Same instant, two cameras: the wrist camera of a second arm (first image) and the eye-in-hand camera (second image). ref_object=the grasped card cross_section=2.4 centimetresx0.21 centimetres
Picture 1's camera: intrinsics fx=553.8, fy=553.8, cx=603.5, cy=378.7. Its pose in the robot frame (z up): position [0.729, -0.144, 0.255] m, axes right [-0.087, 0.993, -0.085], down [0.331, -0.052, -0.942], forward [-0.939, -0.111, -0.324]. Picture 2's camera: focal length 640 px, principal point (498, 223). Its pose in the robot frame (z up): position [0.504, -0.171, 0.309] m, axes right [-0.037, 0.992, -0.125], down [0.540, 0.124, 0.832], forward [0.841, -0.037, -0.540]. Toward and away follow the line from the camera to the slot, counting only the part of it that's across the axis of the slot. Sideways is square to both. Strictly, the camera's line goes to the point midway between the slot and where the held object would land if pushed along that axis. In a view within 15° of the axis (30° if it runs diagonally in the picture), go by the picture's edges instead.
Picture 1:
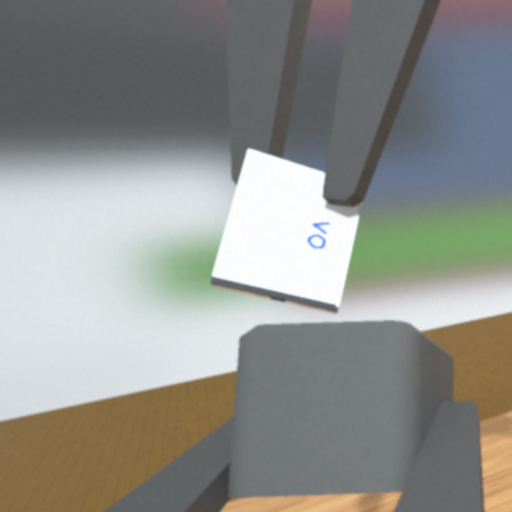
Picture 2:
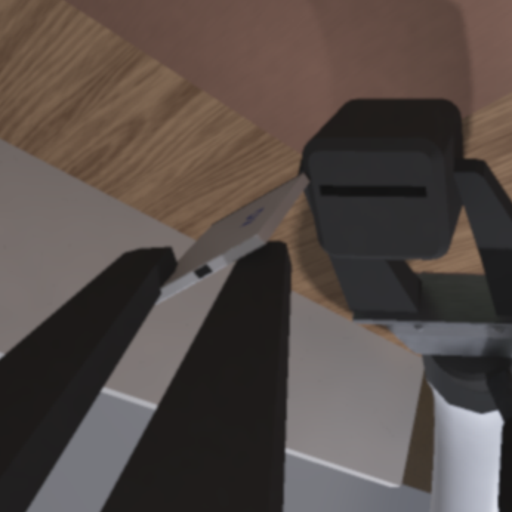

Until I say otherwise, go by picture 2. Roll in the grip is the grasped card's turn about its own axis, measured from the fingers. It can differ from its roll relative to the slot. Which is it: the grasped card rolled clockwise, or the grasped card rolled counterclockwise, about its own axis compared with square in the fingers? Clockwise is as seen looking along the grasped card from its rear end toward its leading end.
counterclockwise
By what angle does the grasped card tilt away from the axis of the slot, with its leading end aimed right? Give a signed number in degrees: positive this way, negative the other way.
-2
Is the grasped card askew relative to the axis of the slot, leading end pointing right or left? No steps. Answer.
left
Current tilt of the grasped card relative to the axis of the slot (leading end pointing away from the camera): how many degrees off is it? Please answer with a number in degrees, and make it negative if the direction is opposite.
8
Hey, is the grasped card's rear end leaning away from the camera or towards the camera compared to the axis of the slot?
towards
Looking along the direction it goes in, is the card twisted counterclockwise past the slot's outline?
Yes.
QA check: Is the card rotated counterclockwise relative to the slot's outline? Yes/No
Yes
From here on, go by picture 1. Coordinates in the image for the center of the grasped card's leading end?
(276, 299)
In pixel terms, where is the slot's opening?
(366, 343)
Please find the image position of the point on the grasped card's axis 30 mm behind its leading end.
(307, 177)
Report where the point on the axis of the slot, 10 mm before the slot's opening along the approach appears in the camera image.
(367, 297)
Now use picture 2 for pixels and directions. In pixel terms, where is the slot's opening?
(372, 191)
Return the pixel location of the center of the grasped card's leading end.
(261, 201)
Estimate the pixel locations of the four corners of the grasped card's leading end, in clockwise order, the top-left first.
(213, 223), (305, 170), (311, 178), (219, 230)
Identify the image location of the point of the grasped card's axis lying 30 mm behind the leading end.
(206, 266)
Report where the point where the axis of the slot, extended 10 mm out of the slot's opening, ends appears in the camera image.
(360, 211)
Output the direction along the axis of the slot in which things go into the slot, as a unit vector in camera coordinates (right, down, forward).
[0.09, -0.48, 0.87]
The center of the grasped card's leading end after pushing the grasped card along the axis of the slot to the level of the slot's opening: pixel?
(281, 179)
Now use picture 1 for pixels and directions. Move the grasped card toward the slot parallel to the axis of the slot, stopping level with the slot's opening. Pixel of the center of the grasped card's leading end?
(273, 349)
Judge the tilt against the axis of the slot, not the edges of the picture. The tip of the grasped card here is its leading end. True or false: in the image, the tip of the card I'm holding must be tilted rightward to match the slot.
True
